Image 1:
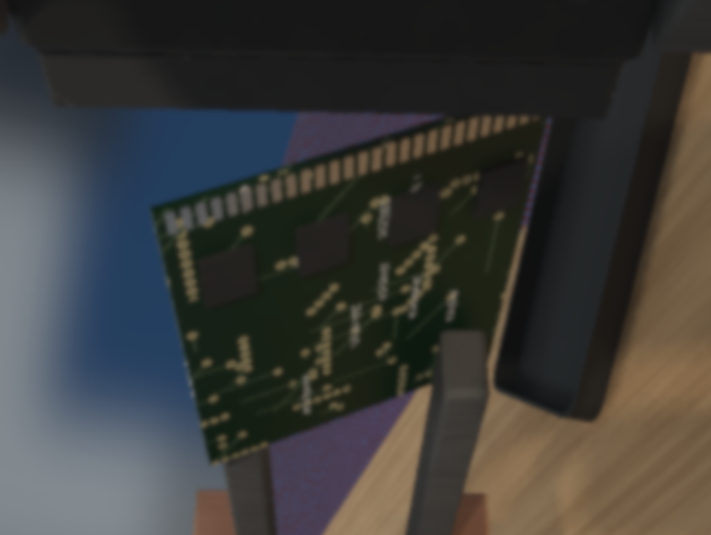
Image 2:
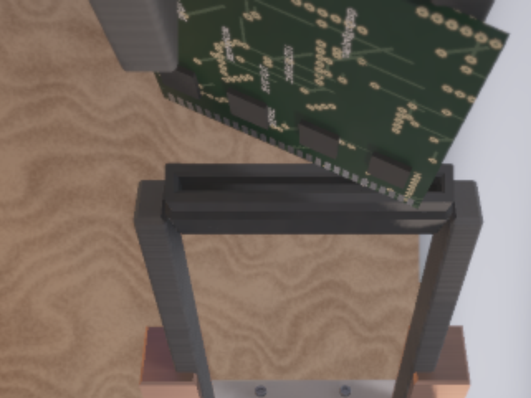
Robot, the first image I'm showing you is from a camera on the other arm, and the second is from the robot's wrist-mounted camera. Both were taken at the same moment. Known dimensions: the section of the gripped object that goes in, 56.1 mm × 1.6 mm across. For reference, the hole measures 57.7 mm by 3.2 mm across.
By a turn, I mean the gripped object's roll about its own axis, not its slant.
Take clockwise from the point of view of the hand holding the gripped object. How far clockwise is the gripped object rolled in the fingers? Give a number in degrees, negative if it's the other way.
24

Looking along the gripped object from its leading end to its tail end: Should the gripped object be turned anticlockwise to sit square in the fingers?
No
